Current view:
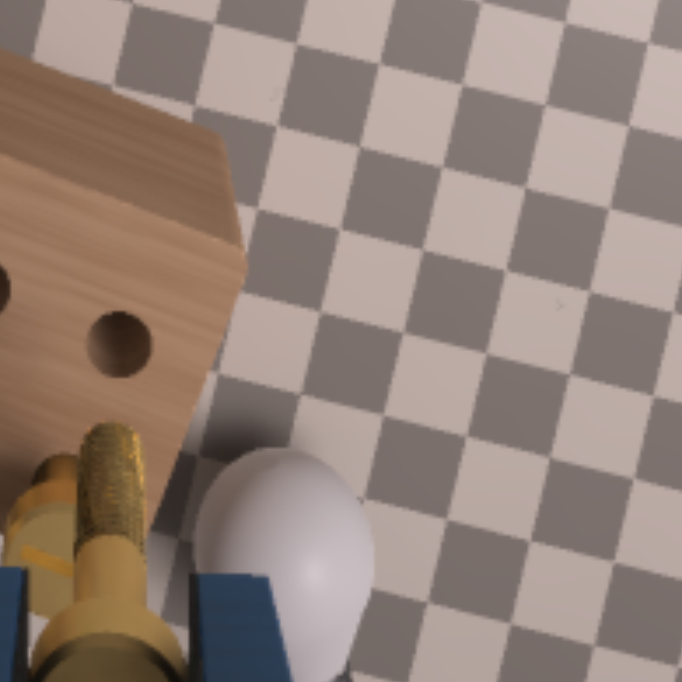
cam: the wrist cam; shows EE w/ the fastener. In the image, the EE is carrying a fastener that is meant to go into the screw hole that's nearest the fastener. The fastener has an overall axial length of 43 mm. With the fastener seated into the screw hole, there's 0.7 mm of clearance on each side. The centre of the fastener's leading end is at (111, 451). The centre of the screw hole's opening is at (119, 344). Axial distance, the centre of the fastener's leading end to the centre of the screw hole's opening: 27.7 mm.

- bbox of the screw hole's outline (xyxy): [85, 311, 152, 378]
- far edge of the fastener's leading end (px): (111, 483)
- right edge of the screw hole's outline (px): (152, 345)
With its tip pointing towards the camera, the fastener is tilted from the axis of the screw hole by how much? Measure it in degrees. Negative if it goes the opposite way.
0
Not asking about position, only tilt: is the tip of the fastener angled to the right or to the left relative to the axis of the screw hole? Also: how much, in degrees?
0°
